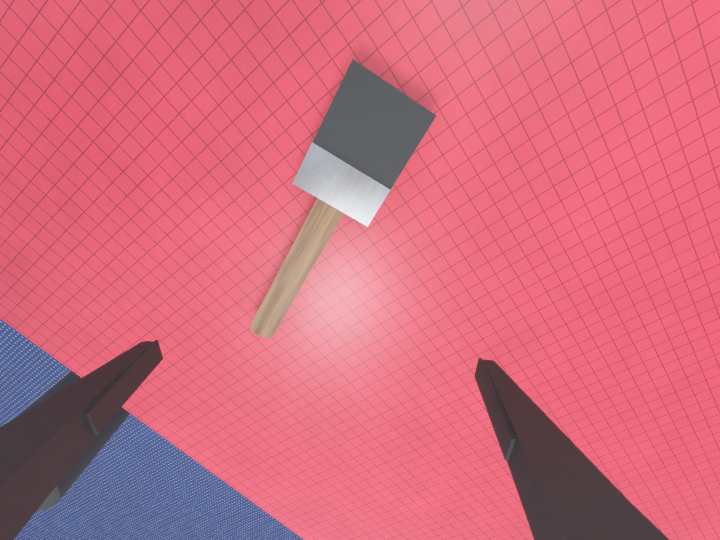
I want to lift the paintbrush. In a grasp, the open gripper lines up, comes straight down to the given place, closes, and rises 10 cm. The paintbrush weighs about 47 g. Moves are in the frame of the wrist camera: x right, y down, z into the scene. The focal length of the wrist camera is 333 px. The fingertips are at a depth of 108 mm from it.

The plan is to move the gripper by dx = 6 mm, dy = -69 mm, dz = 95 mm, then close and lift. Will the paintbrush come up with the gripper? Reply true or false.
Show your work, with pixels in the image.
Open fingertips: (263, 200) and (431, 207)
Their height above the table: 7 mm
Way in: clear.
The fingers overlap it by 6 mm from their tips.
Width at the pads: 42 mm
Once gripped, the pads press on it about 25° from head-on.
Weight: about 47 g
Center of mass: (332, 202), 7 mm horizontally from the middle of where it's gripped
The pads can hold that.
Answer: true
